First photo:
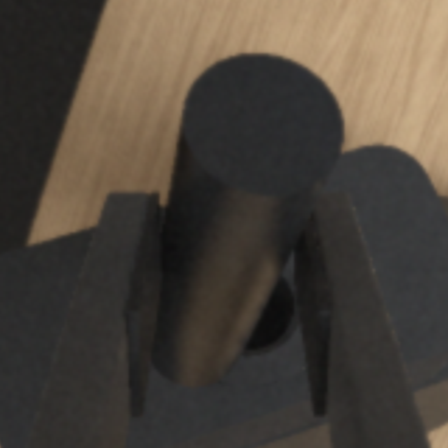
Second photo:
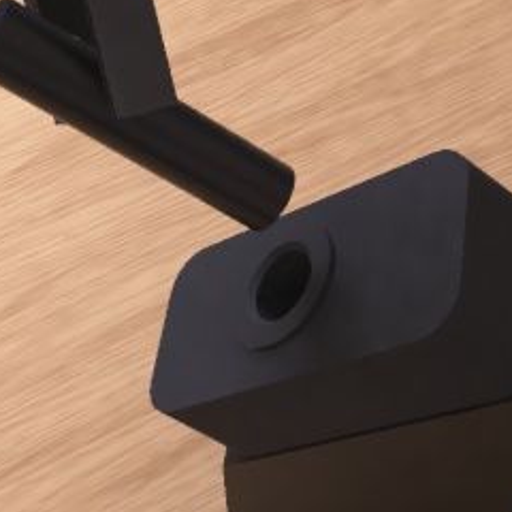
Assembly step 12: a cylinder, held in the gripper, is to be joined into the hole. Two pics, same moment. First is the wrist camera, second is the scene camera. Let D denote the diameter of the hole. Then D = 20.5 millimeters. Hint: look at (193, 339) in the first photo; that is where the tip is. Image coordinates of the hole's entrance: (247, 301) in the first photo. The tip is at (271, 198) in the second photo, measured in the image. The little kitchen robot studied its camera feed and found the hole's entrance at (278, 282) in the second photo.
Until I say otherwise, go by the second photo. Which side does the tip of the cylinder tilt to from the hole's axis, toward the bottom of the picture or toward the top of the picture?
up
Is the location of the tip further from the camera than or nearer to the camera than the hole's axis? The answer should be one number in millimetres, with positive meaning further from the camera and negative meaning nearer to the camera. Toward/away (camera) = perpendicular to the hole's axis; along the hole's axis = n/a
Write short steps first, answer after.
The second photo: tip at (271, 198), hole at (278, 282)
The first photo: tip at (193, 339), hole at (247, 301)
Let g be the gap along the axis, d the offset away from the second photo's camera, and s the offset downward in the second photo
s ≈ -16.9 mm
In the second photo it looks 12.3 mm out along the axis: 0.83 g + 0.56 d + 0.02 s = 12.3
In the first photo it looks -8.8 mm across the axis (right is positive): 0.99 d + 0.17 s = -8.8
Solving: g = 19.3 mm, d = -6.0 mm
Final answer: -6.0
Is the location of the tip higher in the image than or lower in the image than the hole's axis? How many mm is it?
higher, 16.9 mm
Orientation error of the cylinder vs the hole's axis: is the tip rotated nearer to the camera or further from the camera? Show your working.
Tip at (271, 198)
50 mm back along its center line: (104, 100)
If it were straight, that would be at (115, 95)
The difference has a component of 7.6 px further from the camera
At about 1.71 px/mm, that's 7.6 / 1.71 = 4.4 mm
Its back end leans asin(4.4 / 50) = 5° that way, so its tip points nearer to the camera
Final answer: nearer
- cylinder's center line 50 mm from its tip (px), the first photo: (227, 234)
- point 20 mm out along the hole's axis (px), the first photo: (251, 268)
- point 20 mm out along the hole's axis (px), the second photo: (221, 247)
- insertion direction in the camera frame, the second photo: [0.74, 0.49, 0.46]
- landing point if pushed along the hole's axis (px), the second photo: (325, 233)
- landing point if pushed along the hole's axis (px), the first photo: (193, 366)
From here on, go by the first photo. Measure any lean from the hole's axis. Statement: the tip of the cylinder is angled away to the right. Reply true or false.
false
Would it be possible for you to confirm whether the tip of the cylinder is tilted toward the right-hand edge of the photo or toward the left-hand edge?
It is tilted toward the left-hand edge.
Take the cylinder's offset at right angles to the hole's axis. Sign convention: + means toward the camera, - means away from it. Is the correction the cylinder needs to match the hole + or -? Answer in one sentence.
The correction is -.
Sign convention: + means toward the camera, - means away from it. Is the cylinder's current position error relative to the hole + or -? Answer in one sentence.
The error is +.
